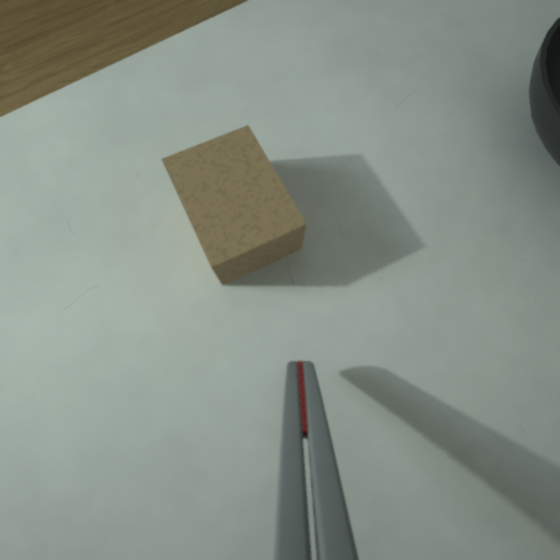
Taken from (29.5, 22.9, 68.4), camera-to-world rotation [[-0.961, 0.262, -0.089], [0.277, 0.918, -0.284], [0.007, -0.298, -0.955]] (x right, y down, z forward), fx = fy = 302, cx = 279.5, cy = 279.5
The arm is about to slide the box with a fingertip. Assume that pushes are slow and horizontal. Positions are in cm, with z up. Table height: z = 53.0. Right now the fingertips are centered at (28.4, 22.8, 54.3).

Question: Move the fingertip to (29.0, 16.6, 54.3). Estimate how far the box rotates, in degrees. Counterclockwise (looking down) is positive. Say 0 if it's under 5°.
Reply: 0
